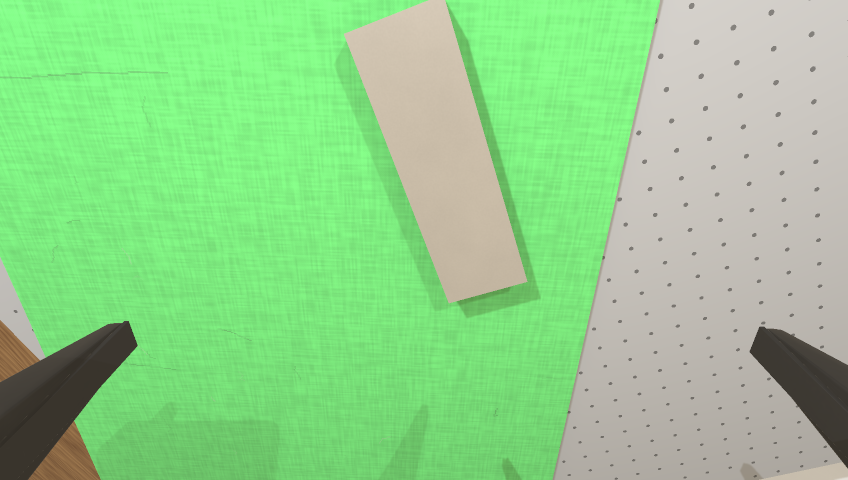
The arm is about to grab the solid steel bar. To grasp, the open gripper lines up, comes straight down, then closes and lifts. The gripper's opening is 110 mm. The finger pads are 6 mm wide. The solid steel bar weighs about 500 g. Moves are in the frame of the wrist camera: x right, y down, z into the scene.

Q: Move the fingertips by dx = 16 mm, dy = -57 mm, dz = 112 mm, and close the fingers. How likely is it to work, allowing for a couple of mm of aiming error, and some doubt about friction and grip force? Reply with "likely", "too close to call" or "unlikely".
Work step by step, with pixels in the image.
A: Open fingertips: [338, 146] and [598, 146]
Their height above the table: 3 mm
Way in: clear.
The fingers overlap it by 11 mm from their tips.
Width at the pads: 39 mm
Once gripped, the pads press on it about 15° from head-on.
Weight: about 500 g
Center of mass: [446, 167], 9 mm horizontally from the middle of where it's gripped
The pads can hold that.
Answer: likely

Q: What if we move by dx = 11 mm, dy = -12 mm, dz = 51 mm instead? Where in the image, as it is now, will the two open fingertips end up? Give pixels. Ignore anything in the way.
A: [282, 257] and [663, 258]

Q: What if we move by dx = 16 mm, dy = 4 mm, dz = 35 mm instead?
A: [281, 318] and [714, 322]

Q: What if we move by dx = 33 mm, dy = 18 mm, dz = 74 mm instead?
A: [367, 341] and [691, 344]

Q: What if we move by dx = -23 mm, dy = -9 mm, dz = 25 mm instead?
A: [105, 272] and [574, 274]

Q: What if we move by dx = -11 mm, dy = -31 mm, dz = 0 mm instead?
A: [76, 159] and [693, 158]

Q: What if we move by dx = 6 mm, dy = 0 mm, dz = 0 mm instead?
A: [164, 333] and [785, 338]
